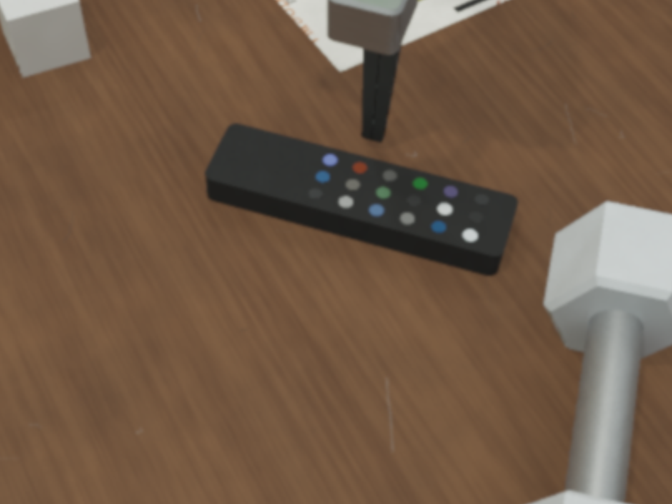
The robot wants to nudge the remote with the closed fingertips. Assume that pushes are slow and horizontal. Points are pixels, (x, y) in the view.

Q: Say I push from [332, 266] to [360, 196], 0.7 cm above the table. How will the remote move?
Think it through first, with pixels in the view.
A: In the view, it goes mostly up.
The center of mass is at [359, 197].
The push's line passes through the center of mass.
Pushing up, through the center of mass, slides it with almost no turn.
Answer: It slides along with almost no turn.
